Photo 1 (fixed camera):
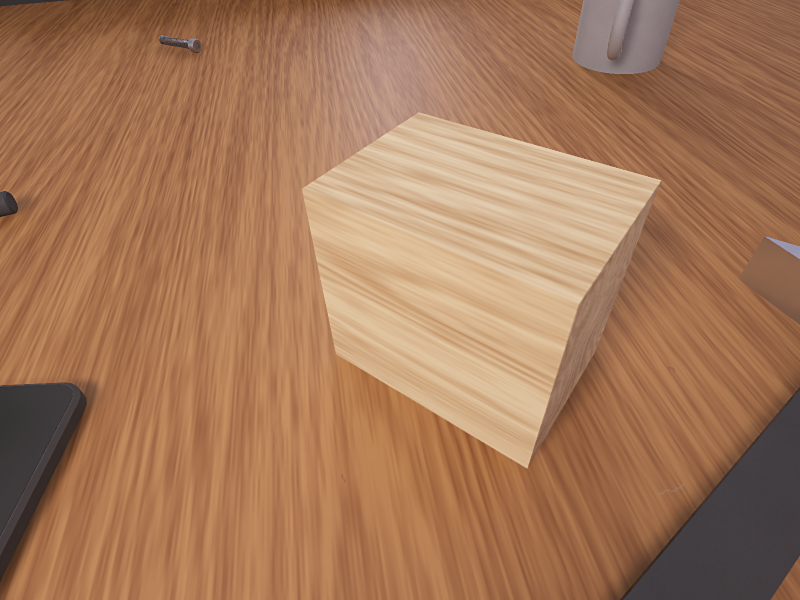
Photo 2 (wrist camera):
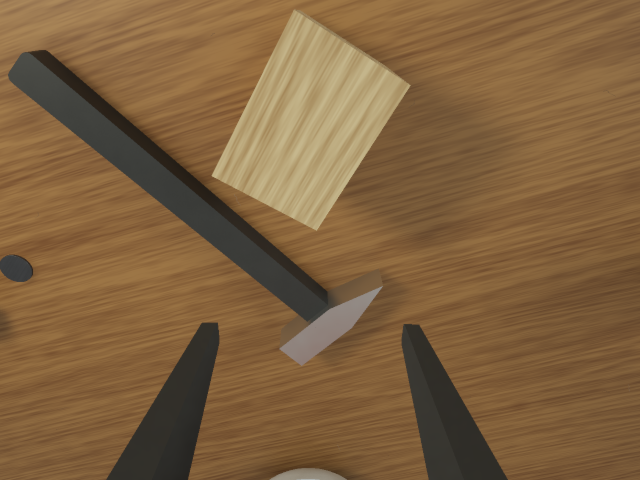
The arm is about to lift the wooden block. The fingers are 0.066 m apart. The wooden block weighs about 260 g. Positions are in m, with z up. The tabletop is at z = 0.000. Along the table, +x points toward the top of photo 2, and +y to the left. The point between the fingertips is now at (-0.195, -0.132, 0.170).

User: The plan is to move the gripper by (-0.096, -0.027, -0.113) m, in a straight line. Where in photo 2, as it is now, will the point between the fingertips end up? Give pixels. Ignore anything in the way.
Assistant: (352, 336)

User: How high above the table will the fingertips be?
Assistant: 0.057 m

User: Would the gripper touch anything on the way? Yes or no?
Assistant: No
